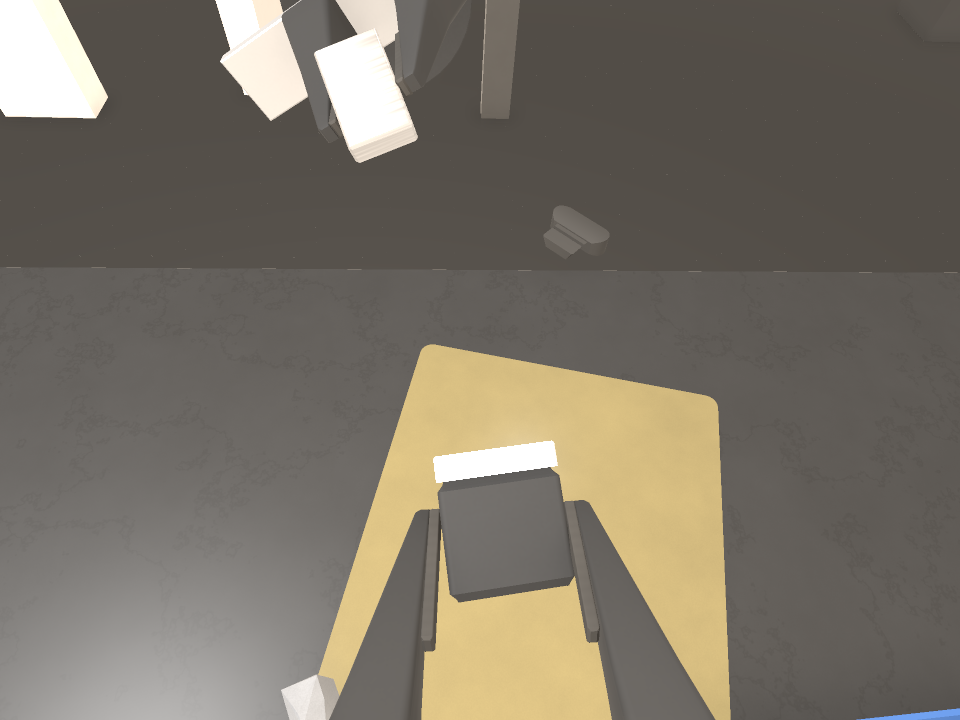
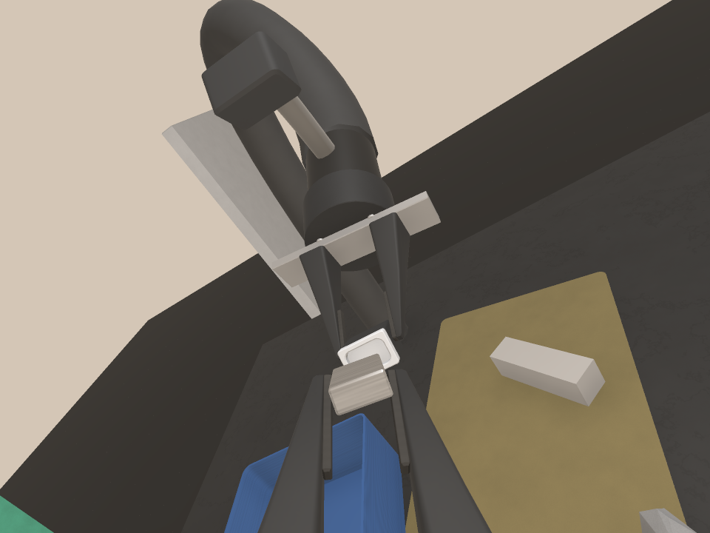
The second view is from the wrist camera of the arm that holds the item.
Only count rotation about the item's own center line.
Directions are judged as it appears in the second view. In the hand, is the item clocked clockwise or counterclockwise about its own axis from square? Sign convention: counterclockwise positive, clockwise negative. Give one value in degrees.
16

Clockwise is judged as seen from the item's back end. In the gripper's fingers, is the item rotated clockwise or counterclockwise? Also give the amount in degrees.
Counterclockwise, 16 degrees

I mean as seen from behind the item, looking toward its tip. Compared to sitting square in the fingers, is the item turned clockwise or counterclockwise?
Counterclockwise
